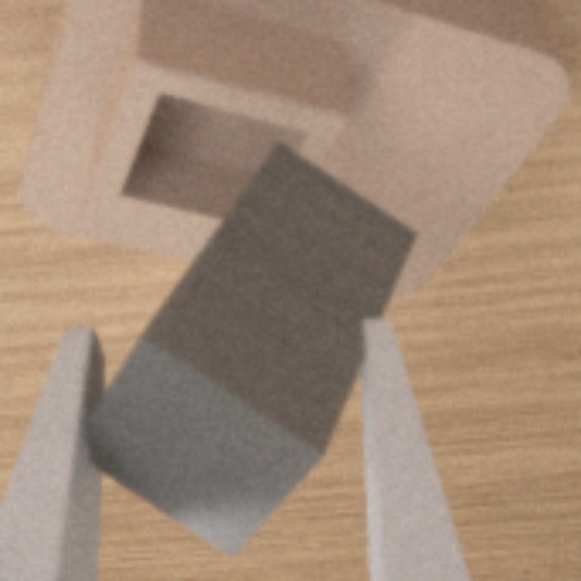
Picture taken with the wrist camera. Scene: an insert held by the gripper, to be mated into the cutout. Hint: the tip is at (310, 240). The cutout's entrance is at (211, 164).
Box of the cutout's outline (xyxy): [119, 92, 309, 228]
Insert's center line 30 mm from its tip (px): (196, 439)
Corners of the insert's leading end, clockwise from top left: (279, 140), (418, 233), (338, 331), (211, 247)
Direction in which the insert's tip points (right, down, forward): [0.32, -0.51, 0.80]
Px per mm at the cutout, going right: 8.9
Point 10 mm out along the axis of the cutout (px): (208, 232)
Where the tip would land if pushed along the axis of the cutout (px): (306, 149)
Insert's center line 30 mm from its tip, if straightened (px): (320, 513)

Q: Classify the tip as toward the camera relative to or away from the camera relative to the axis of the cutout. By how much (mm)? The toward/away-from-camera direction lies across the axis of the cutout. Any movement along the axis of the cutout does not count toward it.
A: Toward, 2.5 mm

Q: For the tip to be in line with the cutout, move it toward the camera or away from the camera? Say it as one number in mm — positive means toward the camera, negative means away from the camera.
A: -2.5

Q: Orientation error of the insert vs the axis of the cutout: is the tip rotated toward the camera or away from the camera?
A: Away

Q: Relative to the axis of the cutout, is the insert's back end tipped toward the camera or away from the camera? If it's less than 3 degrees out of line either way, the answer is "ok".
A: Toward

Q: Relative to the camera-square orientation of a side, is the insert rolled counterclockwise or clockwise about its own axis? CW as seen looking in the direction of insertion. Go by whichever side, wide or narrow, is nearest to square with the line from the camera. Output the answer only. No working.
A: Clockwise

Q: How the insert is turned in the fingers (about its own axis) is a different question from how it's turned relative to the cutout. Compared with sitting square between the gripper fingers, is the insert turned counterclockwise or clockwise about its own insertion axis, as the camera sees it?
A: Clockwise

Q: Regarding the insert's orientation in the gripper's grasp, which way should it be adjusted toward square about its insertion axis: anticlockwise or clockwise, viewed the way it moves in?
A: Anticlockwise

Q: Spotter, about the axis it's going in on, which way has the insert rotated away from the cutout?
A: Clockwise

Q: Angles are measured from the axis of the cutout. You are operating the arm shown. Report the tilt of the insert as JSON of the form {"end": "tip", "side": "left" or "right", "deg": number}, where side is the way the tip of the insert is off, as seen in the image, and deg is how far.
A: {"end": "tip", "side": "right", "deg": 19.8}

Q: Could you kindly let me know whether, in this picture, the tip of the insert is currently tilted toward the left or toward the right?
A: The tip is tilted toward the right.

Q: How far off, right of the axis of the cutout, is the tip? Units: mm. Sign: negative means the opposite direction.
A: 10.6
